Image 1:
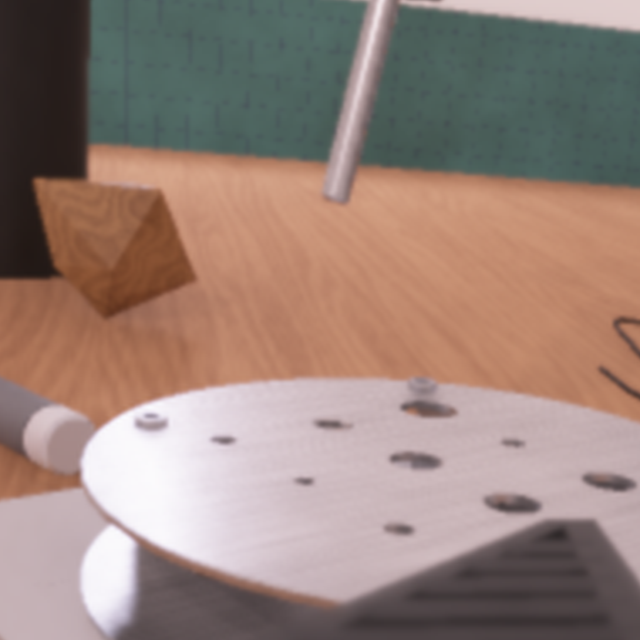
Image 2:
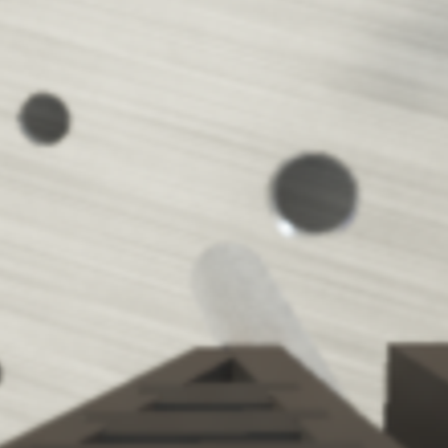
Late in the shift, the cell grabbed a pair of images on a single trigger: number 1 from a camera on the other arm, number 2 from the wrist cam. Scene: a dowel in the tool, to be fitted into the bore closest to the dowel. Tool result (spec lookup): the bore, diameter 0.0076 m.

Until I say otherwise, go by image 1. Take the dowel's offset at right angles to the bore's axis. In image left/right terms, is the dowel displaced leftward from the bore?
Yes
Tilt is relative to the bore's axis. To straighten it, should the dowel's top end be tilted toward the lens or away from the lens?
Toward the lens, 14 degrees.
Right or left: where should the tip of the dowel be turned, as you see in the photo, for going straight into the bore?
right
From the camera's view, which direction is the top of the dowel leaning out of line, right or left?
Right
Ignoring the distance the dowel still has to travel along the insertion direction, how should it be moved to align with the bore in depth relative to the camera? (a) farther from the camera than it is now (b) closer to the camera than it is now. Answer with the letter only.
b
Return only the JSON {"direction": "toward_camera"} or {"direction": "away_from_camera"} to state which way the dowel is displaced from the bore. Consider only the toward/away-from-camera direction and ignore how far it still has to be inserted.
{"direction": "away_from_camera"}
